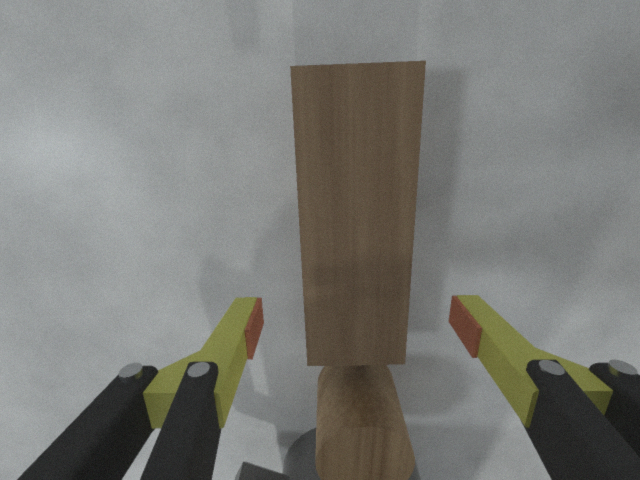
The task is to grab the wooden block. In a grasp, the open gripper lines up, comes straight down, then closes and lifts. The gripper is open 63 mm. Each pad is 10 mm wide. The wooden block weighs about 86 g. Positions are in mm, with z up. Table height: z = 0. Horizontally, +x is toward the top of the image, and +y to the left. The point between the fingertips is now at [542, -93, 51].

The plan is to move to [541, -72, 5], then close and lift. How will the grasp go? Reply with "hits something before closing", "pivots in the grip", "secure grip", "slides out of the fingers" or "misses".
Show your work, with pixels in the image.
Open fingertips: [237, 260] and [368, 259]
Their height above the table: 5 mm
Way in: a finger hits the wooden block at [378, 266].
Answer: hits something before closing
